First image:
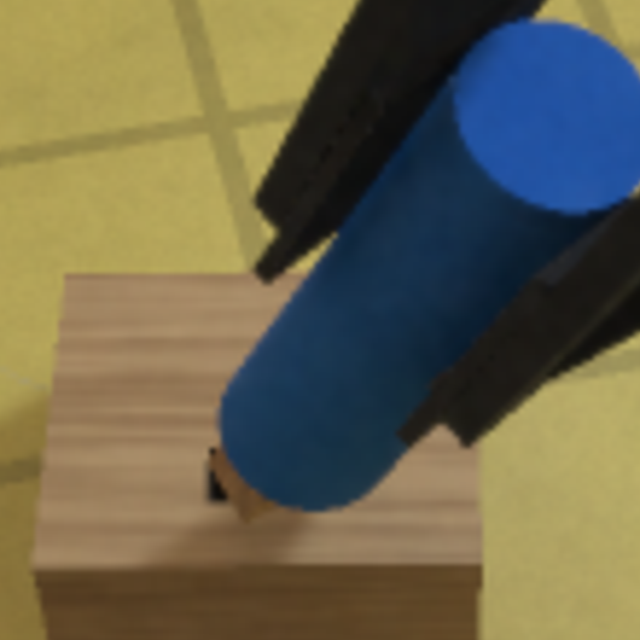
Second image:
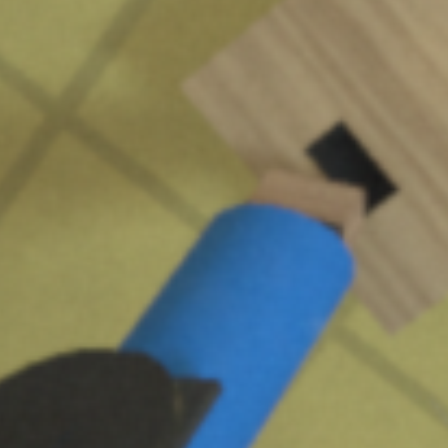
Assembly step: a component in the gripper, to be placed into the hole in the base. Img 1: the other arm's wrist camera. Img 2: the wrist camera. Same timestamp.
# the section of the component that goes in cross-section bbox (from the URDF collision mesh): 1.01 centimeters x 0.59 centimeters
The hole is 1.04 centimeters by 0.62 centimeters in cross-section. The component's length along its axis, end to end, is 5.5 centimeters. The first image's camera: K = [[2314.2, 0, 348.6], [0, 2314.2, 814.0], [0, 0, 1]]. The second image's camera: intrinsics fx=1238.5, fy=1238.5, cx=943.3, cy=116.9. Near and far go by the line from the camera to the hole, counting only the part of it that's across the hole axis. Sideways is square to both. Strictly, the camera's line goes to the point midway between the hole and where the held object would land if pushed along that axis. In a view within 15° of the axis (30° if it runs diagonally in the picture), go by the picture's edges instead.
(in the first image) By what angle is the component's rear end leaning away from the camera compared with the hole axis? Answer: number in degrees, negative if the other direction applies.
-19
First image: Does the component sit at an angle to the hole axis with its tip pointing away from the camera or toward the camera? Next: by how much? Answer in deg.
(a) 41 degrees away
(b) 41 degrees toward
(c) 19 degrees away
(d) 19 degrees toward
c
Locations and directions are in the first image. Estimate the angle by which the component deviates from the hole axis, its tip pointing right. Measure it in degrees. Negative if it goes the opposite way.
-20
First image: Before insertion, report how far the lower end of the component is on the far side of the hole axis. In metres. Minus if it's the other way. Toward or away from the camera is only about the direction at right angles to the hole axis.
-0.0029
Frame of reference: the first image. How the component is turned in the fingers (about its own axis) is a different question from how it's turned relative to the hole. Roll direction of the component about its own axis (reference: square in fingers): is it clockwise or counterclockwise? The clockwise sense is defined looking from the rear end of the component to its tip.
clockwise
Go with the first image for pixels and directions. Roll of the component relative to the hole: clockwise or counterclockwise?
counterclockwise
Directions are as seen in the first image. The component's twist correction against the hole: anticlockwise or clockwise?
The twist correction is clockwise.
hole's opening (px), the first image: (268, 475)
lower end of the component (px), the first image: (273, 471)
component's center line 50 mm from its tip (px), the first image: (523, 159)
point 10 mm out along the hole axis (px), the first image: (261, 392)
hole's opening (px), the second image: (351, 169)
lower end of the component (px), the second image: (319, 197)
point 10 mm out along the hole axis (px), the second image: (302, 191)
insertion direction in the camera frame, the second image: [0.06, -0.18, 0.98]
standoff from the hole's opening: 0.0037 m
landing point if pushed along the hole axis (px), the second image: (337, 189)
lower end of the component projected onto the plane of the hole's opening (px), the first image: (275, 501)
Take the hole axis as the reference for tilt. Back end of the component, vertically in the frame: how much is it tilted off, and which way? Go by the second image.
25°, down
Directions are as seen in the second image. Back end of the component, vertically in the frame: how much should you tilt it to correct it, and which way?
25°, up
